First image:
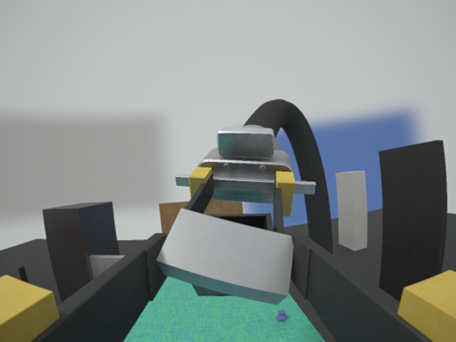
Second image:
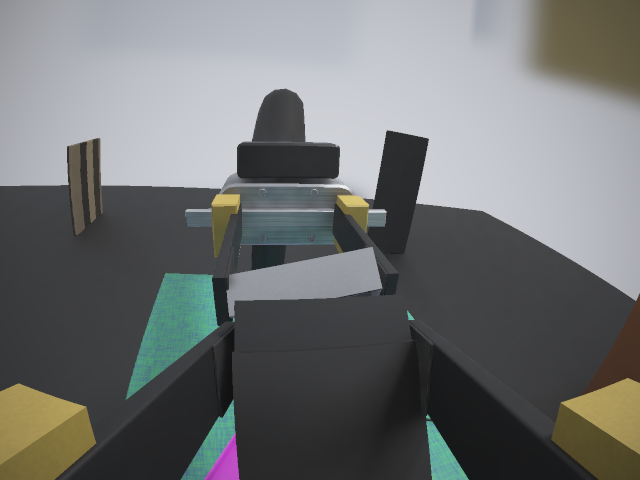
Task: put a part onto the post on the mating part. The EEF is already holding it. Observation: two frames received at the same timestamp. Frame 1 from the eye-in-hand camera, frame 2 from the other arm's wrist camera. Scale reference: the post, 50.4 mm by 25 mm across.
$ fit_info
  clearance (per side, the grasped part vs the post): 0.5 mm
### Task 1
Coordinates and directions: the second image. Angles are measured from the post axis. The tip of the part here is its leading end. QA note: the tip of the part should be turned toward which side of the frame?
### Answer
Left
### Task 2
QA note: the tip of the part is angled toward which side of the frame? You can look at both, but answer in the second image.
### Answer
Right
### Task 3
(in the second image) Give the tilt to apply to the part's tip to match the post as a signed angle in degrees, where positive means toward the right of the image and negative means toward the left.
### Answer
-5°
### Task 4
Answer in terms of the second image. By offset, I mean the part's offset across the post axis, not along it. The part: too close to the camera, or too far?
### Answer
Too far
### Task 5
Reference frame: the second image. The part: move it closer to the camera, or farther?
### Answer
Closer
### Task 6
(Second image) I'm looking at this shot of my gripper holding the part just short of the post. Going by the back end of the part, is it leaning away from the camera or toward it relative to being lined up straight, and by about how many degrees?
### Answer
Toward the camera, 5°
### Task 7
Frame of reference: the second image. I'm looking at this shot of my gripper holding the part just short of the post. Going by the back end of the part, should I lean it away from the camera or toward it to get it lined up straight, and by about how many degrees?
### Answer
Away from the camera, 5°
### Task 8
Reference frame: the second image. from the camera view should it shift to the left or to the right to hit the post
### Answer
to the right
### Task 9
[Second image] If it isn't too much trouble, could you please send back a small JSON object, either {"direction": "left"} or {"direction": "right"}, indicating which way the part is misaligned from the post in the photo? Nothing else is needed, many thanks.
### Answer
{"direction": "left"}
